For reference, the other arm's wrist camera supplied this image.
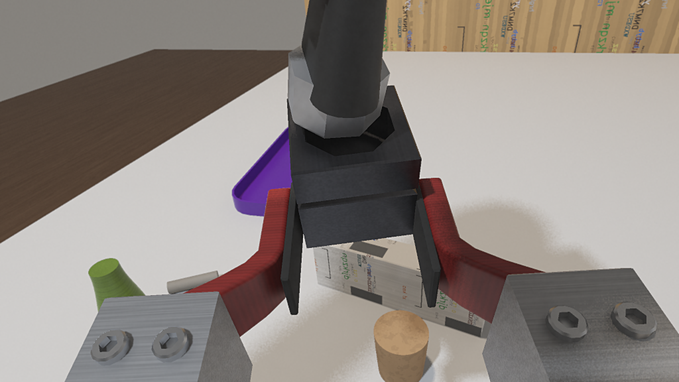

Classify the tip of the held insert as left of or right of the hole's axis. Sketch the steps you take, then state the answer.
Leading end at (333, 109), hole at (347, 124)
Gap along the axis ≈ 2.1 mm
Pushed straight in, it lands at (333, 118)
Its miss has a component of 13.4 px left
Scale that way ≈ 5.26 px/mm
Offset = 13.4 / 5.26 = 2.5 mm
Answer: left
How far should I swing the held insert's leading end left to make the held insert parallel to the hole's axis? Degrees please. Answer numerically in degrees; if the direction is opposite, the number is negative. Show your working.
Leading end at (333, 109)
10 mm back along its center line: (339, 62)
If it were straight, that would be at (328, 61)
The difference has a component of 10.4 px right
At about 5.89 px/mm, that's 10.4 / 5.89 = 1.8 mm
Its rear end leans asin(1.8 / 10) = 10° that way, so its leading end points left
Answer: -10
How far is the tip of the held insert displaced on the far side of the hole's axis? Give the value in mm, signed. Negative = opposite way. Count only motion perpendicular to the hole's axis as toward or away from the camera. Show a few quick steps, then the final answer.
Leading end at (333, 109), hole at (347, 124)
Gap along the axis ≈ 2.1 mm
Pushed straight in, it lands at (333, 118)
Its miss has a component of 6.9 px away from the camera
Scale that way ≈ 3.29 px/mm
Offset = 6.9 / 3.29 = 2.1 mm
Answer: 2.1
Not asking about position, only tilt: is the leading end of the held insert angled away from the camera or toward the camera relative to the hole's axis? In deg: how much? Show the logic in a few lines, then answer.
Leading end at (333, 109)
10 mm back along its center line: (339, 62)
If it were straight, that would be at (328, 61)
The difference has a component of 0.9 px toward the camera
At about 3.11 px/mm, that's 0.9 / 3.11 = 0.3 mm
Its rear end leans asin(0.3 / 10) = 2° that way, so its leading end points away from the camera
Answer: away, 2°
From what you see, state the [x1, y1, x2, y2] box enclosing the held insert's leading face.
[290, 84, 375, 138]
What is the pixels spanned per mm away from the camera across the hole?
3.4
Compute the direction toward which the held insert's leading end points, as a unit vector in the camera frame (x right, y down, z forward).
[-0.11, 0.65, 0.76]
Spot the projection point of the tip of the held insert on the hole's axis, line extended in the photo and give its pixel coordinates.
(347, 115)
